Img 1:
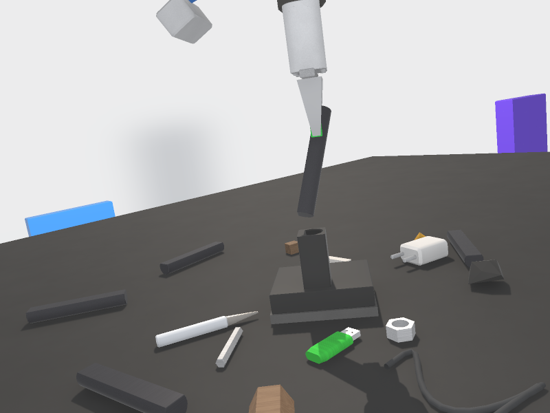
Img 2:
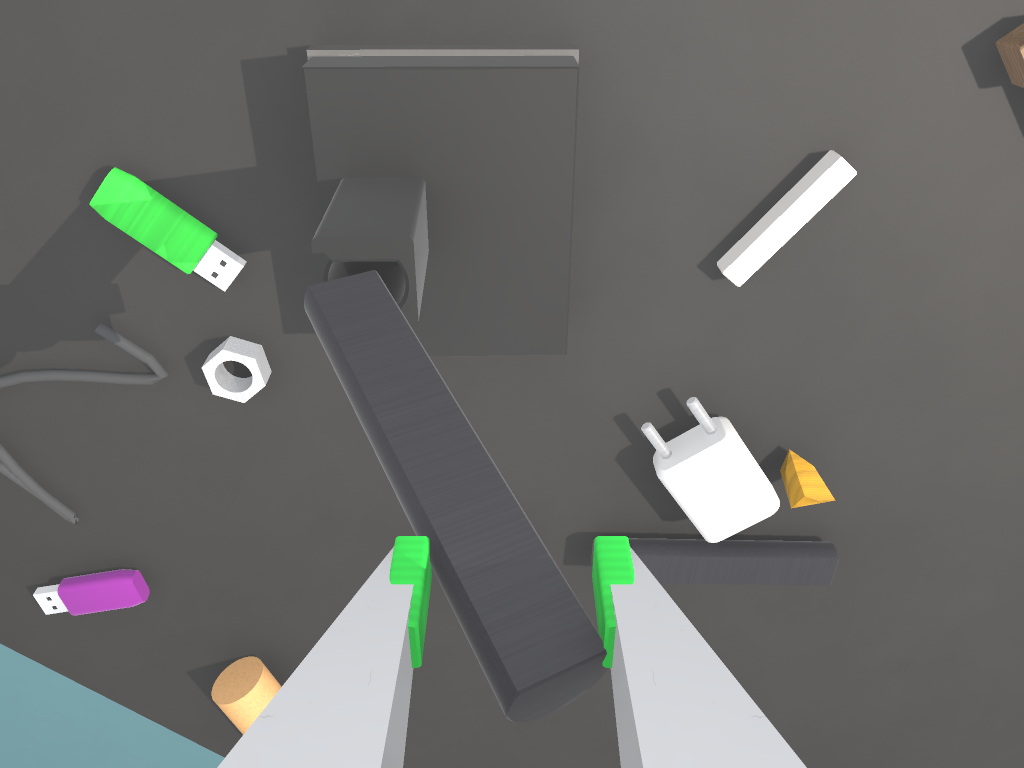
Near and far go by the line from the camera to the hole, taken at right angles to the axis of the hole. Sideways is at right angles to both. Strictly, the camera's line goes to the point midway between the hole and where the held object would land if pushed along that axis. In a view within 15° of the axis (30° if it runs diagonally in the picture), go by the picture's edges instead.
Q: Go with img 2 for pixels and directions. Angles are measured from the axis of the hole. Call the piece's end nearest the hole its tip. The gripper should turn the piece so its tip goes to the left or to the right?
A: So the tip goes to the right.

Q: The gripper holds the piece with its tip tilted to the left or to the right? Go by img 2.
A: The tip is tilted to the left.

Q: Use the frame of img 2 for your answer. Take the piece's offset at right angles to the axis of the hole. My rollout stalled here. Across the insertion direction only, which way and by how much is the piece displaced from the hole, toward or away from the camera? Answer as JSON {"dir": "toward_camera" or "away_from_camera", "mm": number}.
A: {"dir": "toward_camera", "mm": 4}

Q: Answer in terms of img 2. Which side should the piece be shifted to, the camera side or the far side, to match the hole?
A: The far side, 4 mm.

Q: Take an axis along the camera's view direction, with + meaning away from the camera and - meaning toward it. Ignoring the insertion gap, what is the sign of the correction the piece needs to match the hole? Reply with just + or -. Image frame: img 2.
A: +

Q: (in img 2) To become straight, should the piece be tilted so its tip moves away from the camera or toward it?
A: It should be tilted so its tip moves away from the camera.

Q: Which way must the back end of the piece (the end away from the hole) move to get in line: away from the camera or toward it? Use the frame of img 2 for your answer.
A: Toward it

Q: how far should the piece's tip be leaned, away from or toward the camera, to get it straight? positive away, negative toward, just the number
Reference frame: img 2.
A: +5.4°

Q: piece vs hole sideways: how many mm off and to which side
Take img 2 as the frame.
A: 4 mm, left
